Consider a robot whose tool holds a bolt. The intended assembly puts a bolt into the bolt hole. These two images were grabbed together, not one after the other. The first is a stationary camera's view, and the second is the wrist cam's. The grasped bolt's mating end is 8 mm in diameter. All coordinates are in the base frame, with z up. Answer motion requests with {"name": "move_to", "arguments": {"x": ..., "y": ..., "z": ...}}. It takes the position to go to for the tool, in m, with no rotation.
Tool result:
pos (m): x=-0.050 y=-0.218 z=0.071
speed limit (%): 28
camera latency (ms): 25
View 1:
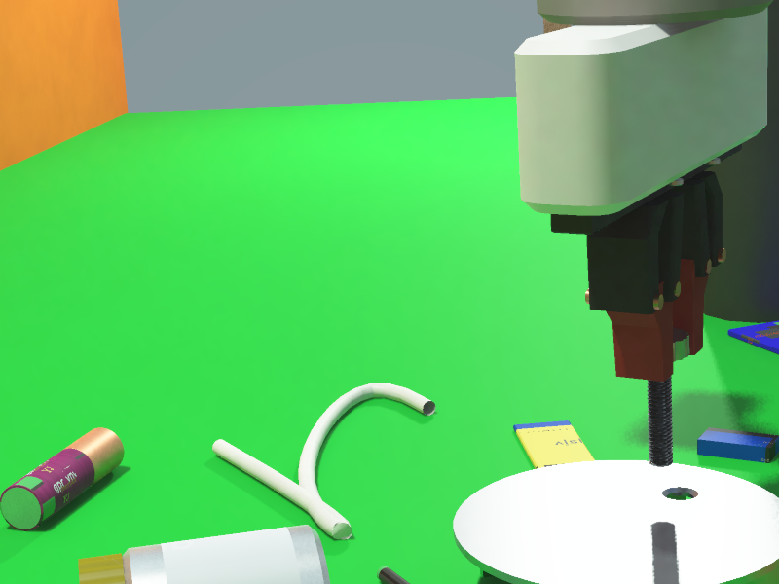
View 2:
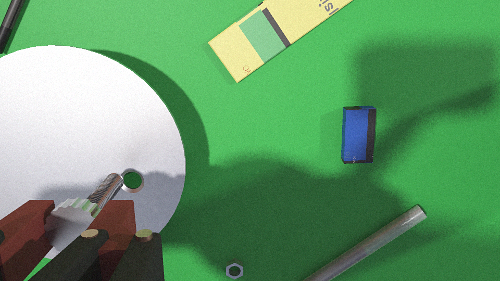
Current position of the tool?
x=-0.050 y=-0.218 z=0.071
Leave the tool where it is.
{"name": "move_to", "arguments": {"x": -0.050, "y": -0.218, "z": 0.071}}
